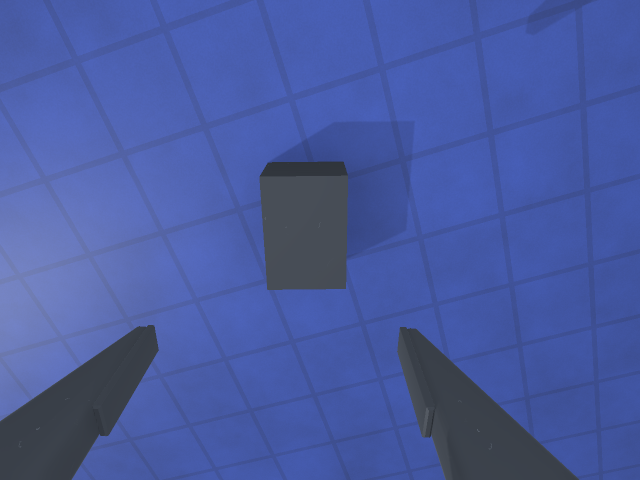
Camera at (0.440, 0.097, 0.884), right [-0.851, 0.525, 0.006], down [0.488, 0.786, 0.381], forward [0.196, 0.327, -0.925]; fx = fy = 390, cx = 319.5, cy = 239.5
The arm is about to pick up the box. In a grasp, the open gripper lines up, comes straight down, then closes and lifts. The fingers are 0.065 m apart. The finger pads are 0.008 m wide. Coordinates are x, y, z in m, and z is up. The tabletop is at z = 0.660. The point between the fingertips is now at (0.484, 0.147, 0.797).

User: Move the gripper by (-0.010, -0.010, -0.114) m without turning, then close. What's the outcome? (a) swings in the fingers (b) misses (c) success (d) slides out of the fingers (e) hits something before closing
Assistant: c
